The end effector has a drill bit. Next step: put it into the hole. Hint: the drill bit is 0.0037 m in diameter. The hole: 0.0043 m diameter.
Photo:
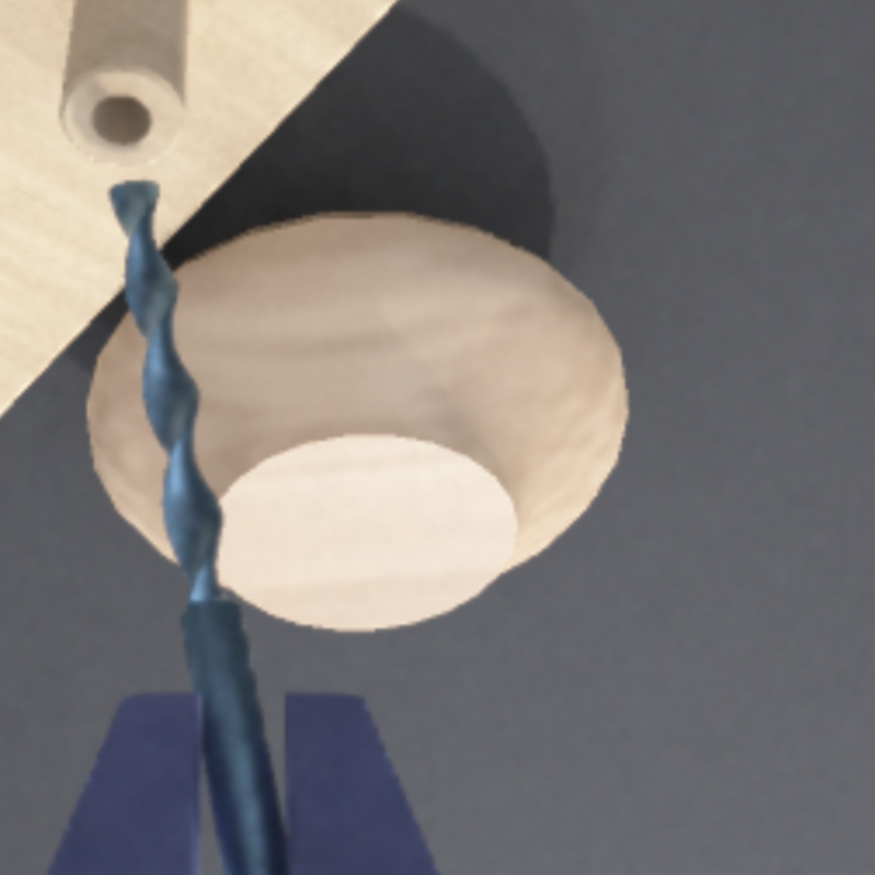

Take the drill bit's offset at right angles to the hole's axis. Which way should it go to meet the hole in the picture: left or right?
Left
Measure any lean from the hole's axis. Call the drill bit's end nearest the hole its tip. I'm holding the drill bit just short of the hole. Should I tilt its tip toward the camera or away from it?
Away from the camera.
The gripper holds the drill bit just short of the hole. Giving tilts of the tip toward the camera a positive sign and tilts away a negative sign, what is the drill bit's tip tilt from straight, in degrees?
+7°
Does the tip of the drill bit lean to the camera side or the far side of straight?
It leans to the camera side, by 7°.
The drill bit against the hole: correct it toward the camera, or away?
toward the camera
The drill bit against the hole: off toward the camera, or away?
away
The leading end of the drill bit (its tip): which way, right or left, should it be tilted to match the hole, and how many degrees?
Right, 11°
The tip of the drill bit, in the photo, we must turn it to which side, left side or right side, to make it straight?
right
